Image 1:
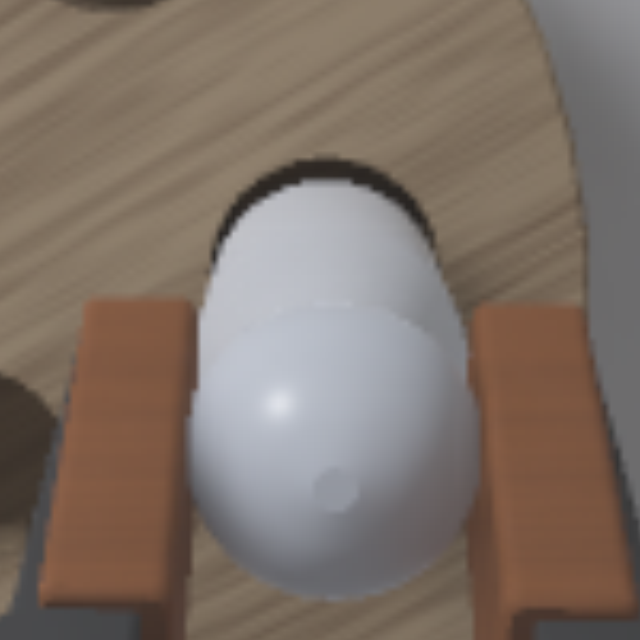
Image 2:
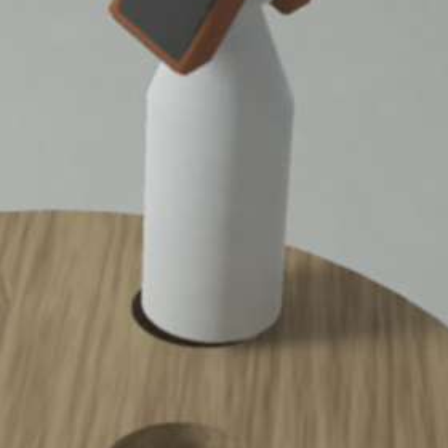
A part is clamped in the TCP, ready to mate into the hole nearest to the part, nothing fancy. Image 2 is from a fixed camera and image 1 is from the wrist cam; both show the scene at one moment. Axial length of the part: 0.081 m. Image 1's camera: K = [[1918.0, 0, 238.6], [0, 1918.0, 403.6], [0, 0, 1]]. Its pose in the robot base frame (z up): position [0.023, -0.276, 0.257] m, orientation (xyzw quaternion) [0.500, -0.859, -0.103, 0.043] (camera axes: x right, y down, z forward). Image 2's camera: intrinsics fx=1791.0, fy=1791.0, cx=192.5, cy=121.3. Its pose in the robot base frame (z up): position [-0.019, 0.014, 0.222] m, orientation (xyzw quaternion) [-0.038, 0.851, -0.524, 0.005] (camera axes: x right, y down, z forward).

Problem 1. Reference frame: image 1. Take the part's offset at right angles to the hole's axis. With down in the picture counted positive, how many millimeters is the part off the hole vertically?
2.1 mm
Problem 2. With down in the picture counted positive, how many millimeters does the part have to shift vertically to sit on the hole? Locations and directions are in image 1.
-2.1 mm
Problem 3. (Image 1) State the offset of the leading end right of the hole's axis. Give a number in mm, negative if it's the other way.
0.1
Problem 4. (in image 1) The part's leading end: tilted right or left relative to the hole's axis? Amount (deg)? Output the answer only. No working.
0°
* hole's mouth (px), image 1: [324, 273]
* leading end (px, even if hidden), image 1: [325, 293]
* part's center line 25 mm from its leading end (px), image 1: [327, 336]
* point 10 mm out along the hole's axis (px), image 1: [326, 287]
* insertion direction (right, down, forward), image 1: [0.03, -0.22, 0.98]
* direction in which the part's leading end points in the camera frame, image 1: [0.04, -0.23, 0.97]
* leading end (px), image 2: [211, 304]
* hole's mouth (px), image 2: [201, 308]
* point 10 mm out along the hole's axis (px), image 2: [203, 261]
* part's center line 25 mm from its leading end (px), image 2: [217, 184]
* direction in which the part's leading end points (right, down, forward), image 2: [-0.03, 0.89, 0.46]
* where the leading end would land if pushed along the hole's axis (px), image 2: [211, 311]
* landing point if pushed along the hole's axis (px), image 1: [325, 291]
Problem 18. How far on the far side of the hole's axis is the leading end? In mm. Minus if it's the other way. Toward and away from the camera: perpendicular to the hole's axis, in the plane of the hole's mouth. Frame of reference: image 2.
-1.0
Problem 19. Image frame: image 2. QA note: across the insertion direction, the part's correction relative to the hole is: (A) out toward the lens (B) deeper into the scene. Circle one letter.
B
